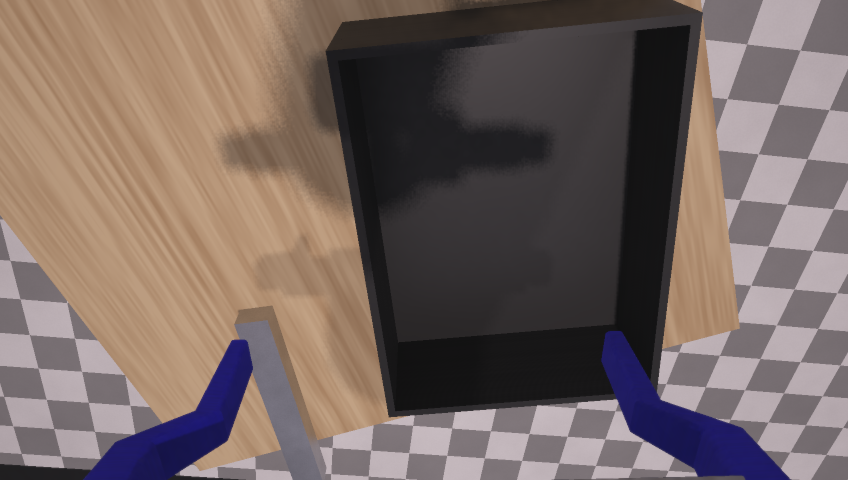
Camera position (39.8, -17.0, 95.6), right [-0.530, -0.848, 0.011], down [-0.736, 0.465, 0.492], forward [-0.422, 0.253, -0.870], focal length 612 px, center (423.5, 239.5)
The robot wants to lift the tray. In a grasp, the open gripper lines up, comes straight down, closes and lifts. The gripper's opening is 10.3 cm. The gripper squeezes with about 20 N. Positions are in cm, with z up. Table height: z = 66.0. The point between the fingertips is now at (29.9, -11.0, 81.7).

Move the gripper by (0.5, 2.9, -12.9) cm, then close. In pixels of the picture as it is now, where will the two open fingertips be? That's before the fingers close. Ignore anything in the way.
(259, 198) and (472, 193)

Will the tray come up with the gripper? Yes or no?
Yes

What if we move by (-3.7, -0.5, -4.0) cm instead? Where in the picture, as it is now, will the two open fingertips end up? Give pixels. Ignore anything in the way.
(350, 343) and (627, 336)

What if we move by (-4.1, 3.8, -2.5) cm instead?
(257, 426) and (534, 420)
